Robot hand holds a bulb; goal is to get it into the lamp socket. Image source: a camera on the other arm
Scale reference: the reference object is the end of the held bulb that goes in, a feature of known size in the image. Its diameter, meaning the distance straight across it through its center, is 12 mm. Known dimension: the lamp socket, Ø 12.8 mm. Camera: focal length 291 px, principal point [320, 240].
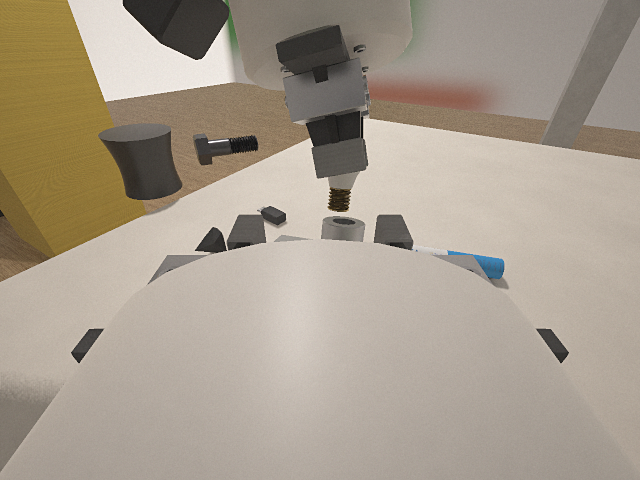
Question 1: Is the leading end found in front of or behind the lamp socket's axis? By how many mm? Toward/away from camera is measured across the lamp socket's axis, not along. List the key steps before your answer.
Leading end at [338, 209], lamp socket at [344, 221]
Gap along the axis ≈ 6.0 mm
Pushed straight in, it lands at [337, 220]
Its miss has a component of 0.2 px away from the viewer
Scale that way ≈ 0.46 px/mm
Offset = 0.2 / 0.46 = 0.4 mm
So: behind, 0.4 mm
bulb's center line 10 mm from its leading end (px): [340, 190]
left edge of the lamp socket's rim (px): [332, 220]
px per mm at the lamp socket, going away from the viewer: 0.5
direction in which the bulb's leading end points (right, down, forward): [-0.09, 0.94, 0.32]
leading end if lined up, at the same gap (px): [345, 210]
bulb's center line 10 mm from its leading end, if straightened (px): [340, 190]
